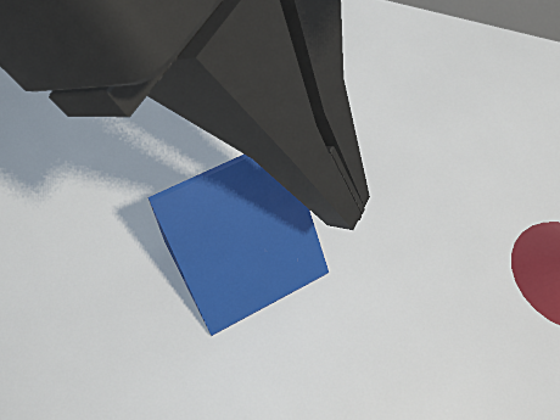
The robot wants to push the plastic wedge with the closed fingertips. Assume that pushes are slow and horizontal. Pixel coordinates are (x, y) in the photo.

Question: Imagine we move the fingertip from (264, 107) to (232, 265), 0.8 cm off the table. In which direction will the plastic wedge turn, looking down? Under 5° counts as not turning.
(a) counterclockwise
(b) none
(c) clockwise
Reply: c
